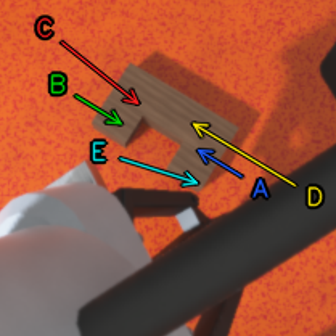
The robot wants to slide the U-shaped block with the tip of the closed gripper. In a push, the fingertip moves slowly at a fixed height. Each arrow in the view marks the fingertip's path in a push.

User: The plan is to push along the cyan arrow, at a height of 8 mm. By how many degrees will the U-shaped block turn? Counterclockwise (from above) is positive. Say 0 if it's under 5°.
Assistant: 24

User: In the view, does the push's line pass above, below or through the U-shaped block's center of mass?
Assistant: Below it

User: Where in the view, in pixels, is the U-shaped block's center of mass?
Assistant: (166, 125)

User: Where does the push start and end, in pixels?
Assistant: From (120, 158) to (196, 182)
